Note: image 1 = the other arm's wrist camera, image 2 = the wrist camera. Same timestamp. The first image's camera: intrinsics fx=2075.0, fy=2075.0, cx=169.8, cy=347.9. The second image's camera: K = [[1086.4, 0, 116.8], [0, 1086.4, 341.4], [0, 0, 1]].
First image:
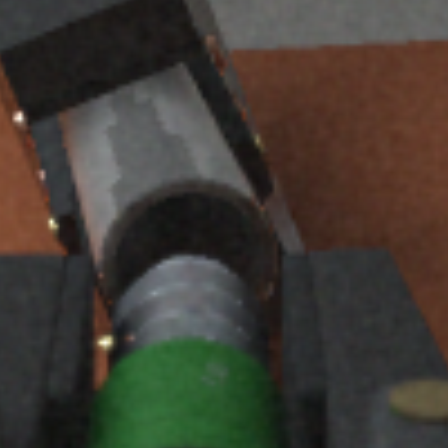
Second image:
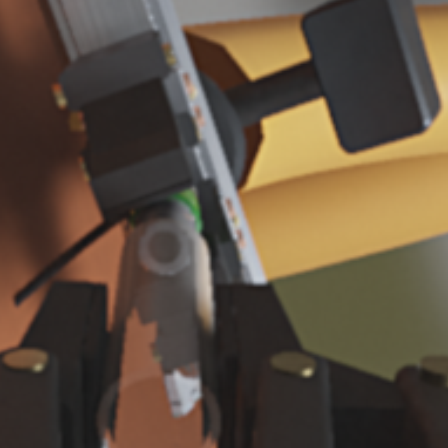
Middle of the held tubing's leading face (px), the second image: [164, 259]
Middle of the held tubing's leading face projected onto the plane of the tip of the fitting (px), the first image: [189, 312]
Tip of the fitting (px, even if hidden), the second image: [164, 247]
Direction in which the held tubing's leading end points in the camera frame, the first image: [0.11, 0.35, -0.93]
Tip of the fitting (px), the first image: [189, 312]

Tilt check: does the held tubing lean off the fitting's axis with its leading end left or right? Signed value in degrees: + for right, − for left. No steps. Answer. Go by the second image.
0
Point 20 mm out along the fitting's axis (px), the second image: [163, 274]
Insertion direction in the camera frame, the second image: [0.05, -0.28, 0.96]
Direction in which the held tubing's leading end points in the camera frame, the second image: [0.05, -0.41, 0.91]
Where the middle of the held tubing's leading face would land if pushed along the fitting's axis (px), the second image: [164, 247]
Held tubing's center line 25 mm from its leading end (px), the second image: [162, 321]

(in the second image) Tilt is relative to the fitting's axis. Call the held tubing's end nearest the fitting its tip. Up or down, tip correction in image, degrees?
Down 8°

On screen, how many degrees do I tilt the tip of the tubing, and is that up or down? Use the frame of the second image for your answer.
8°, down
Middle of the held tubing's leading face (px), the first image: [189, 265]
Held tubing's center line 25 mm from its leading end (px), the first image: [155, 177]

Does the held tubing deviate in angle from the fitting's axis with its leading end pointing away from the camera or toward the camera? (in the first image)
Toward

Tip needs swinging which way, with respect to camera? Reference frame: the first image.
Away from the camera.
